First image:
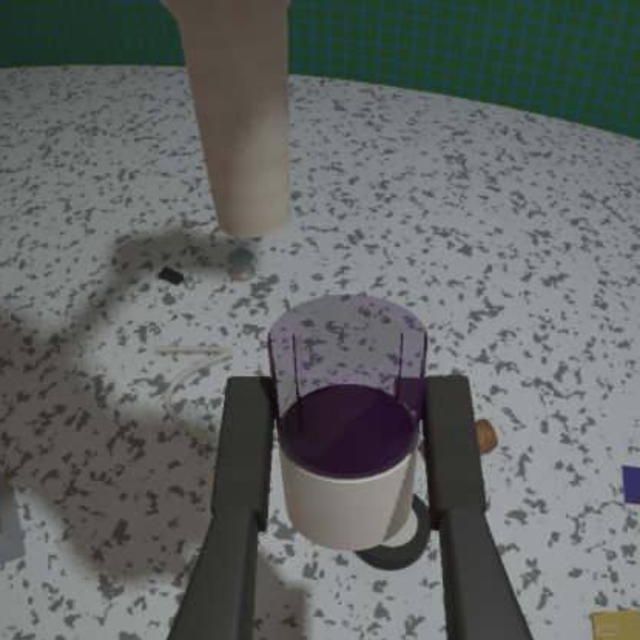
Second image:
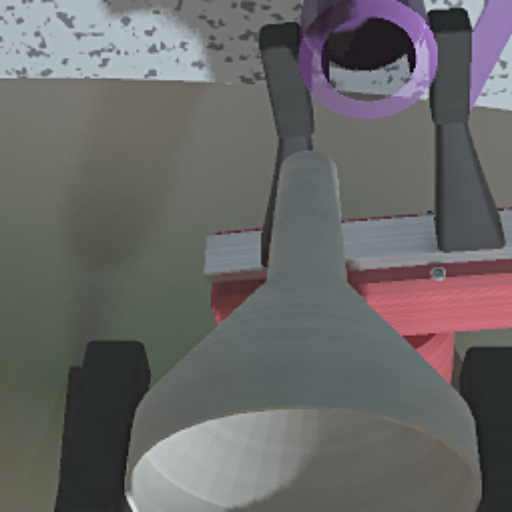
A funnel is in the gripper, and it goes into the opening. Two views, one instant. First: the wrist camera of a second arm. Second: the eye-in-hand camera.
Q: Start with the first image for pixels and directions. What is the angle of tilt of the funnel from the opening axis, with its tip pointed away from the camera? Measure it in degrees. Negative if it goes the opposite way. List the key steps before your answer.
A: If it were straight, the funnel would be seen about 66° from end-on
It's seen about 61° from end-on
Its rear end leans 66 - 61 = 5° towards the camera, so its tip points away from the camera
=> 5
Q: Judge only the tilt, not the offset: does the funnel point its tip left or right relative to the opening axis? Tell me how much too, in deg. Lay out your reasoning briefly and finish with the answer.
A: Tip at (254, 218)
30 mm back along its center line: (234, 35)
If it were straight, that would be at (241, 31)
The difference has a component of 5.6 px left
At about 7.2 px/mm, that's 5.6 / 7.2 = 0.8 mm
Its rear end leans asin(0.8 / 30) = 2° that way, so its tip points right
=> Right, 2°
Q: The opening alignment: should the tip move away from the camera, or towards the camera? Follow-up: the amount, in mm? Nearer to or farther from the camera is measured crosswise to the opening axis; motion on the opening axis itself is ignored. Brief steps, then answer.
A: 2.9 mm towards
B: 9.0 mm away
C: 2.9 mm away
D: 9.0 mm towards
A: The first image: tip at (254, 218), opening at (347, 335)
The second image: tip at (308, 172), opening at (368, 59)
Let g be the gap along the axis, d the offset away from the first image's camera, and s the offset to the right in the first image
s ≈ -15.5 mm
In the first image it looks 18.9 mm out along the axis: 0.82 g + 0.57 d + 0.04 s = 18.9
In the second image it looks 21.7 mm out along the axis: 0.43 g - 0.9 d - 0.04 s = 21.7
Solving: g = 30.1 mm, d = -9.0 mm
=> B
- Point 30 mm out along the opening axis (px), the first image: (347, 194)
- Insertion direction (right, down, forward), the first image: [-0.01, 0.77, 0.64]
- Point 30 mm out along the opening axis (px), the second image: (376, 124)
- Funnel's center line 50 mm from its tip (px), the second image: (305, 368)
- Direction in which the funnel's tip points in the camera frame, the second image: [0.00, -0.82, 0.58]
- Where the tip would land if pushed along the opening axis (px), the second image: (309, 103)
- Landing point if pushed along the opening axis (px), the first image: (268, 367)
